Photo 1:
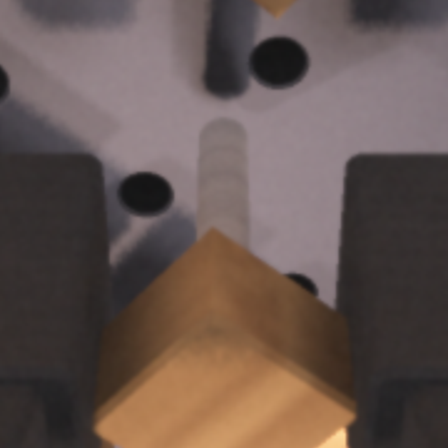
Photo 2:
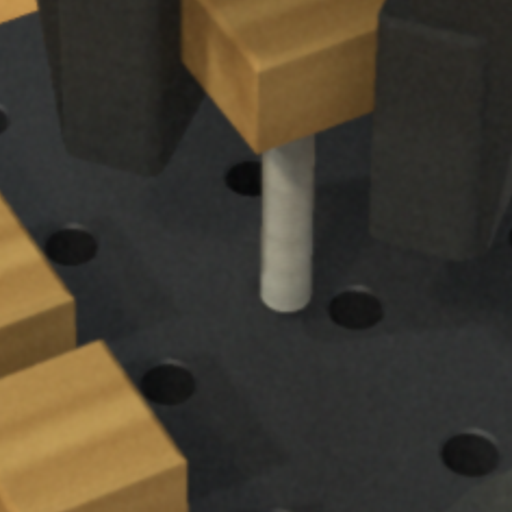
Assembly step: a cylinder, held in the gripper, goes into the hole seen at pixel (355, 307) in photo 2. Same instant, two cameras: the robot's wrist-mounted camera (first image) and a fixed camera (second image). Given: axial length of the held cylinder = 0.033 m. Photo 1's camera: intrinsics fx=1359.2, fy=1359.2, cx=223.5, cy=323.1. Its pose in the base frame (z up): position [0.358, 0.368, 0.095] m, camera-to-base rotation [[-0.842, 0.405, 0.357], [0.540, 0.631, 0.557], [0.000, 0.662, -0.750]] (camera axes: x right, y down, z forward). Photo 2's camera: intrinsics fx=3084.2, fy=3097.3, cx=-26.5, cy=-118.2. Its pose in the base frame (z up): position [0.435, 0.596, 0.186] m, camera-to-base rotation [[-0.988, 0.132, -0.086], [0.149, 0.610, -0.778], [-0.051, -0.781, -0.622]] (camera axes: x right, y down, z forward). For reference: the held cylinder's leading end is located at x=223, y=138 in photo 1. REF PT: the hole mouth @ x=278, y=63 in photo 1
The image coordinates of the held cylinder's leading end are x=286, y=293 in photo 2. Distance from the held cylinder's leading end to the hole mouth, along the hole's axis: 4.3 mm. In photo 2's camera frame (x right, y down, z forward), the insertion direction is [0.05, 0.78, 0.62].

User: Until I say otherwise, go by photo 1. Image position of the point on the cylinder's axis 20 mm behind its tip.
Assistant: x=223, y=292

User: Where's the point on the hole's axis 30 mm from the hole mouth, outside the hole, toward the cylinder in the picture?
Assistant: x=292, y=295

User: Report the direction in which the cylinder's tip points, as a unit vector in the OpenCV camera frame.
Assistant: [0.00, -0.66, 0.75]

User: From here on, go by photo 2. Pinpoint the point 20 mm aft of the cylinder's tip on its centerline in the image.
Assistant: x=289, y=115

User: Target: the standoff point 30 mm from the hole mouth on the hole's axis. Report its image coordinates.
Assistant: x=365, y=39

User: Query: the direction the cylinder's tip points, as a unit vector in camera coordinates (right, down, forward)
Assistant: [0.05, 0.78, 0.62]

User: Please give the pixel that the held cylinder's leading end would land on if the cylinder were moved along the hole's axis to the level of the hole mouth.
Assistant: x=285, y=329

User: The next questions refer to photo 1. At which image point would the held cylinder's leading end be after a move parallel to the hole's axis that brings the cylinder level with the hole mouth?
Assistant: x=223, y=109

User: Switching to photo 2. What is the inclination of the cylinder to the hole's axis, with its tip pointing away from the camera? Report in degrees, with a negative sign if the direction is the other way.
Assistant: 0

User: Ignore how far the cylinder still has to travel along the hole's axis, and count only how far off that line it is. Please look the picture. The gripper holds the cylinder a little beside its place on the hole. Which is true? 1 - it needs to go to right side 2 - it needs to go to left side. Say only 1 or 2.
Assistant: 1

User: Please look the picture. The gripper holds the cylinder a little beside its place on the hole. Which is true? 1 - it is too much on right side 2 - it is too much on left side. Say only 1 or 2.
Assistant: 2

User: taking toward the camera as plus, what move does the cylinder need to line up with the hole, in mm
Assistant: -3 mm
